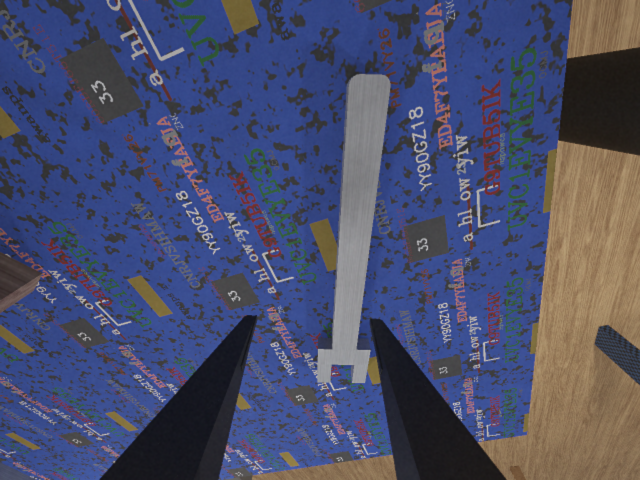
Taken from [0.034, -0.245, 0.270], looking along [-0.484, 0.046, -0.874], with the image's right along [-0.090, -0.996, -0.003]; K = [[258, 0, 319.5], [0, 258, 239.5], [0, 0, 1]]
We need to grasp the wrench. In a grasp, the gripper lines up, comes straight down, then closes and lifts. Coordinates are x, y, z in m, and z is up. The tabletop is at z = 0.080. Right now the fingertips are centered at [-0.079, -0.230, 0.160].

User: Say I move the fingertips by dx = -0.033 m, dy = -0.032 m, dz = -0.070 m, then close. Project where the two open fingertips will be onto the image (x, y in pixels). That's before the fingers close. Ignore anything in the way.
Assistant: [318, 282] and [392, 284]

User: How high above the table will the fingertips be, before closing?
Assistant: 0.010 m

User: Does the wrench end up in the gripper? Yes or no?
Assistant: Yes
